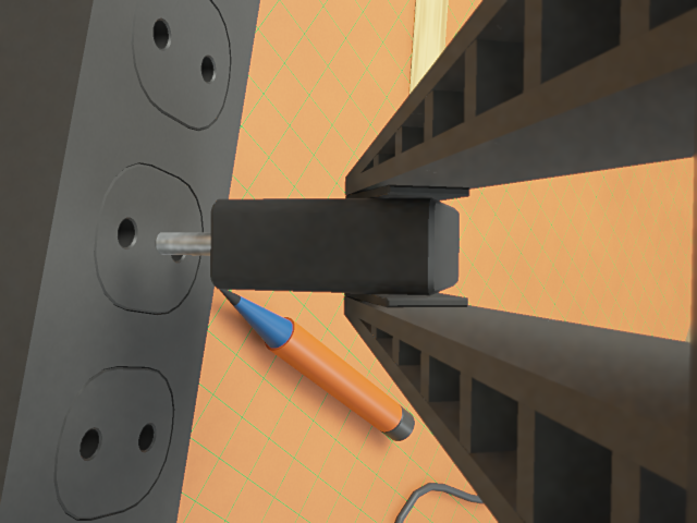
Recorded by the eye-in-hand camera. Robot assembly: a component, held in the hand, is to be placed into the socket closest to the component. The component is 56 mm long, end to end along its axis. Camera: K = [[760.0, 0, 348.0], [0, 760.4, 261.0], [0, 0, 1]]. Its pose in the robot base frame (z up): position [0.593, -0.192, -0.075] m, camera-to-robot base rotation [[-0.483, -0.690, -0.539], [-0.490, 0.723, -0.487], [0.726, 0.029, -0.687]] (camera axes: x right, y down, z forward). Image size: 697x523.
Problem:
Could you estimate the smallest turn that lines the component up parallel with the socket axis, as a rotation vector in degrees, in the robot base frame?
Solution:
[-7, 2, -2]

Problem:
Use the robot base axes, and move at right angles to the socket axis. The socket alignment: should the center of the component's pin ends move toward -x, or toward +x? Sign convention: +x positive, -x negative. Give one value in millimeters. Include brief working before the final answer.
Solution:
Move toward the bottom of the picture ≈ 0.1 mm, along [-0.64, 0.77, -0.04]
Move away from the viewer ≈ 1.3 mm, along [-0.70, -0.60, -0.39]
x: 0.1 × -0.64 + 1.3 × -0.7 = -1.0 mm
Answer: -1.0

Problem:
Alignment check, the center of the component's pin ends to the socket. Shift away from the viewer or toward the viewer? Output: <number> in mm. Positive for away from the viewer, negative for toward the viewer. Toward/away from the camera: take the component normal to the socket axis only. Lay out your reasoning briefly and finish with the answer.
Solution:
Leading end at (181, 243), socket at (154, 241)
Gap along the axis ≈ 7.6 mm
Pushed straight in, it lands at (151, 240)
Its miss has a component of 3.5 px toward the viewer
Scale that way ≈ 2.79 px/mm
Offset = 3.5 / 2.79 = 1.3 mm
Answer: 1.3

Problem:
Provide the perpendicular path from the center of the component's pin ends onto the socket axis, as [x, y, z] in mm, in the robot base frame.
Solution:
[-1.0, -0.7, -0.5]

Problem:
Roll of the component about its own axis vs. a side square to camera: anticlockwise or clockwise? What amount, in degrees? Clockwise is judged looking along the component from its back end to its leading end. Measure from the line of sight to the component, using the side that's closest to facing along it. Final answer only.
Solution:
0°

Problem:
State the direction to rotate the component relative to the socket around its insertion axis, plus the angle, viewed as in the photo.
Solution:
clockwise, 9°

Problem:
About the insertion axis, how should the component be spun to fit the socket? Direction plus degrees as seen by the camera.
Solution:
CW 9°

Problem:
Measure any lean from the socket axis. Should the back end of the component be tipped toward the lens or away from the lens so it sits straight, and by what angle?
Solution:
Toward the lens, 6°

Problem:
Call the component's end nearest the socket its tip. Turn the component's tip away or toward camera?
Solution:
away

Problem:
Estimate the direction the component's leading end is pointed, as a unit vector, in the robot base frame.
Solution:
[0.34, 0.34, -0.88]

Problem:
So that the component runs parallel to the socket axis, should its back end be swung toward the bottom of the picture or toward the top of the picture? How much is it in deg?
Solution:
Down, 5°

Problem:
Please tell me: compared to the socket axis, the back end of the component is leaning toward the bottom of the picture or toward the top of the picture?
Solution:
Up

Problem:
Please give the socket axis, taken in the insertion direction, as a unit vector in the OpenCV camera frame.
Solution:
[-0.93, -0.09, 0.35]

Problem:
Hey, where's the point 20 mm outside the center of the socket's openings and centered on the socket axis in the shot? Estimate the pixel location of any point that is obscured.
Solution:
(236, 249)

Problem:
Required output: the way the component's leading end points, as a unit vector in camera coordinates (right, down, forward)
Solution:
[-0.97, -0.02, 0.25]

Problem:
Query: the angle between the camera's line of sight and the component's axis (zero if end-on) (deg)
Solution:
63°
